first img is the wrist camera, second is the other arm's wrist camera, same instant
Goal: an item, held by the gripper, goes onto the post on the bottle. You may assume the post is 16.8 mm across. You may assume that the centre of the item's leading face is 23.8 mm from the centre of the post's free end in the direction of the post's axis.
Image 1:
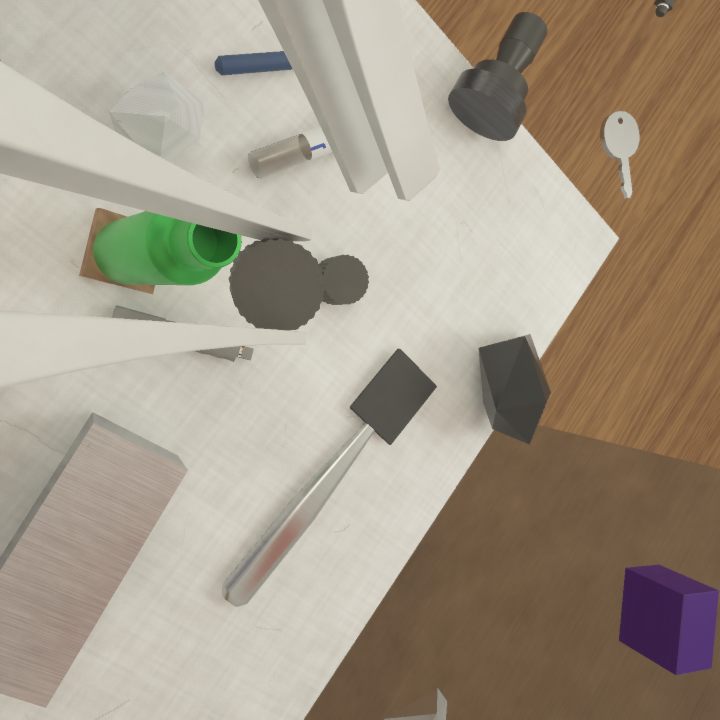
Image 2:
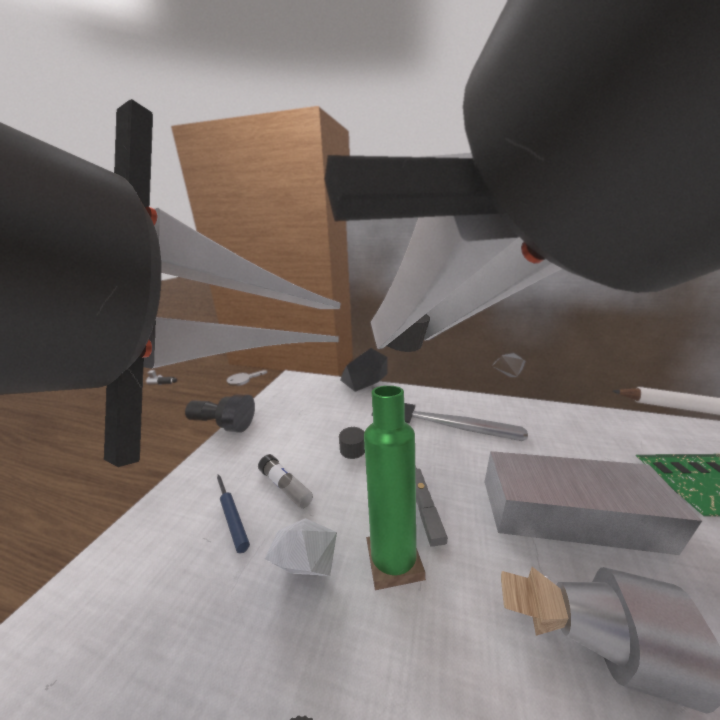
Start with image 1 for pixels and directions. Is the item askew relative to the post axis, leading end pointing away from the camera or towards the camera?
away
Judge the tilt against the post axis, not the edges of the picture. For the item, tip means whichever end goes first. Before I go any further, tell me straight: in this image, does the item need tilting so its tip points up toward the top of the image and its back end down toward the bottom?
No
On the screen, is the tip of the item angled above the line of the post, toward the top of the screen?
Yes
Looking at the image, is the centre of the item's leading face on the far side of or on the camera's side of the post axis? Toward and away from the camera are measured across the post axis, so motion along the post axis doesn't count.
far side
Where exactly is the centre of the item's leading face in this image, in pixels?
(272, 281)
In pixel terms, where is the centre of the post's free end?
(215, 239)
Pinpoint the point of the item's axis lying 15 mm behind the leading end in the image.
(278, 286)
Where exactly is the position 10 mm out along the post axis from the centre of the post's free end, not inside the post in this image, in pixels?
(228, 237)
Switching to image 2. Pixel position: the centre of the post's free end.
(387, 390)
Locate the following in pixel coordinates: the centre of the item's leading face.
(400, 340)
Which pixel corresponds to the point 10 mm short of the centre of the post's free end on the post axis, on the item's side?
(387, 372)
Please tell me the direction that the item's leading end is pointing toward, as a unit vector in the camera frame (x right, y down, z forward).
[-0.17, 0.85, 0.50]
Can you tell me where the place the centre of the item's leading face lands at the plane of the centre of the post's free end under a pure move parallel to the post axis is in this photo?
(401, 382)
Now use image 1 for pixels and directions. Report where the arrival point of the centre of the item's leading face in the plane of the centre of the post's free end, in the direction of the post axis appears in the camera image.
(238, 281)
